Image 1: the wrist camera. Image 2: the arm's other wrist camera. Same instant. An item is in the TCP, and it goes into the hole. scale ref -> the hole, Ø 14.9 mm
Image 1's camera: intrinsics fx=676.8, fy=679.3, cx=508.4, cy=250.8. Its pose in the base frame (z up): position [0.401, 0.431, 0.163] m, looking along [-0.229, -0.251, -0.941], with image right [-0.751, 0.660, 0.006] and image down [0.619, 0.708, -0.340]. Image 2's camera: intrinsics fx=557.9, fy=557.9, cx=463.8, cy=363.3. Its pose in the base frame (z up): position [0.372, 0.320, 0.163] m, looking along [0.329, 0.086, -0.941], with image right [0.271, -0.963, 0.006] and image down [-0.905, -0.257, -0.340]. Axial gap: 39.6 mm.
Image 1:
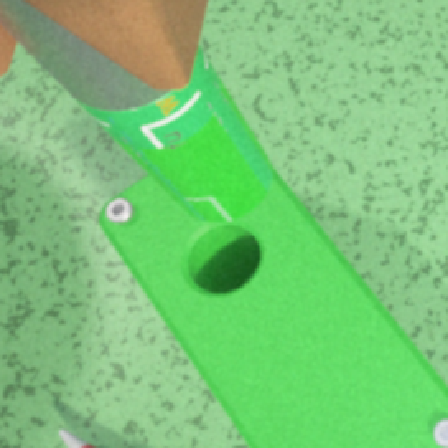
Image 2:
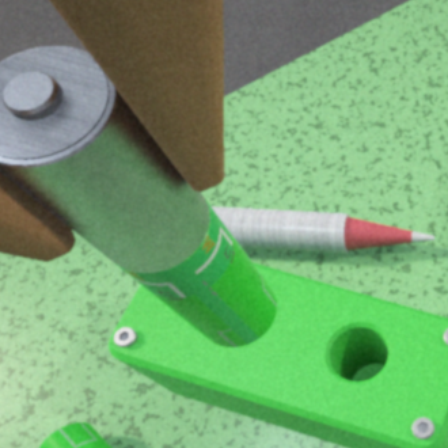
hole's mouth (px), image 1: (222, 257)
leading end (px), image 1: (224, 179)
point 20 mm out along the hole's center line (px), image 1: (178, 219)
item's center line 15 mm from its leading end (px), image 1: (181, 124)
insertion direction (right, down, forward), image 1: [-0.01, 0.34, 0.94]
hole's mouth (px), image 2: (358, 352)
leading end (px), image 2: (237, 310)
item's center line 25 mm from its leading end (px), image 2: (169, 238)
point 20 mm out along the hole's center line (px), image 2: (342, 319)
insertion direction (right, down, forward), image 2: [-0.01, 0.34, 0.94]
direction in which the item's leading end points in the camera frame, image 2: [-0.01, 0.31, 0.95]
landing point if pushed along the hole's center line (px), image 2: (298, 379)
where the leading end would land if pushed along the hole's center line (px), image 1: (300, 265)

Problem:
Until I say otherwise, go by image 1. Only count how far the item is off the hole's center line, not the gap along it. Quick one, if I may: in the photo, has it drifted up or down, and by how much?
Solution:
Down, 1.7 mm

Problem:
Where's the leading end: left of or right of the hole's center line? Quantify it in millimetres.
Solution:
right, 16.0 mm

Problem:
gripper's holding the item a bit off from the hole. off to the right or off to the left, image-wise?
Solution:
to the right
